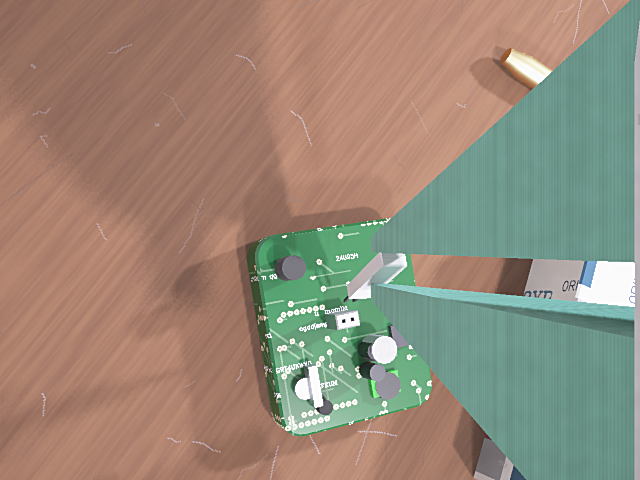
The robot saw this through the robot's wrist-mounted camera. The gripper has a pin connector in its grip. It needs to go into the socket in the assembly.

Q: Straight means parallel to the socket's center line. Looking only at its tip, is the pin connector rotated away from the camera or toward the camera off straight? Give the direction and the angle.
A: Away from the camera, 3°
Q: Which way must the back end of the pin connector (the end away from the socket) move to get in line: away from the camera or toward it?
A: Away from the camera
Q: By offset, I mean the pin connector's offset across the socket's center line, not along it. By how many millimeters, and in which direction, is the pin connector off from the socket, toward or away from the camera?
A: 0.7 mm toward the camera
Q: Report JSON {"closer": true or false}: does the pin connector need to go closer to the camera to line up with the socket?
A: {"closer": false}
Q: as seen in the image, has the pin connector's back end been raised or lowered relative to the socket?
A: it's been raised.
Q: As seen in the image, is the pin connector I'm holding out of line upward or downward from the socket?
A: upward
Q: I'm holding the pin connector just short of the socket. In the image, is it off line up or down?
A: up
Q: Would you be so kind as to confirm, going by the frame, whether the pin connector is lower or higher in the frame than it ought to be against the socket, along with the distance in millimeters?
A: Higher, 5.1 mm
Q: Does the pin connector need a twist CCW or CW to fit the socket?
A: It needs an 8° twist CCW.
